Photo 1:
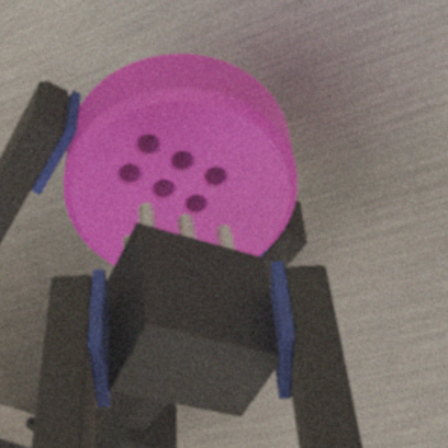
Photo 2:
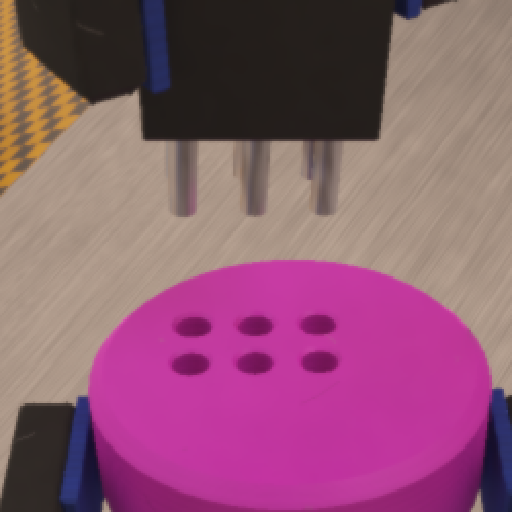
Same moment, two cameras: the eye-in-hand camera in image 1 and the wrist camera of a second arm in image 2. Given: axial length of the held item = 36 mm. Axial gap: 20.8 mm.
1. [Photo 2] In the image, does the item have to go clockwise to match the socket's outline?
Yes.
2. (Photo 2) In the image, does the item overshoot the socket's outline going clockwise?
No.
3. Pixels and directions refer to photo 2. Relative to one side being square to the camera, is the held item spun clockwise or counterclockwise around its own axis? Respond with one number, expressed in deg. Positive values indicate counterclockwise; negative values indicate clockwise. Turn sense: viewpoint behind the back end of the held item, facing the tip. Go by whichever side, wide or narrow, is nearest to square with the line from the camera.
7
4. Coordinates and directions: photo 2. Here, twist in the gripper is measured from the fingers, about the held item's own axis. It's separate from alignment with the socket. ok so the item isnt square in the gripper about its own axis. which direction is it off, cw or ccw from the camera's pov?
cw
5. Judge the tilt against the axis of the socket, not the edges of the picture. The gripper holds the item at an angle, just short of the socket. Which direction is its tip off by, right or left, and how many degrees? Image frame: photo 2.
Left, 4 degrees
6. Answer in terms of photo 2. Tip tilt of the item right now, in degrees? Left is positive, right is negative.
+4°
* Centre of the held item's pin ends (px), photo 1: (176, 235)
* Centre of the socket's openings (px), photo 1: (173, 175)
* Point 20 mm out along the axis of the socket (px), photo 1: (175, 234)
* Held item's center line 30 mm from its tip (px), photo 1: (193, 348)
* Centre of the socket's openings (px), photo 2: (255, 341)
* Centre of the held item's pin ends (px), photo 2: (250, 191)
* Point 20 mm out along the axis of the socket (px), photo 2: (249, 200)
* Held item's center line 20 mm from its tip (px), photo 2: (257, 20)
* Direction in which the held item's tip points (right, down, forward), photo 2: [-0.06, 0.74, 0.67]
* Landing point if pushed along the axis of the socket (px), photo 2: (256, 339)
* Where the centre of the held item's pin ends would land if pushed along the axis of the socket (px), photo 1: (174, 174)
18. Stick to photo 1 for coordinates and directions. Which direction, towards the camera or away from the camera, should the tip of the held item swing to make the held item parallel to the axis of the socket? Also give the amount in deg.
Away, 2 degrees
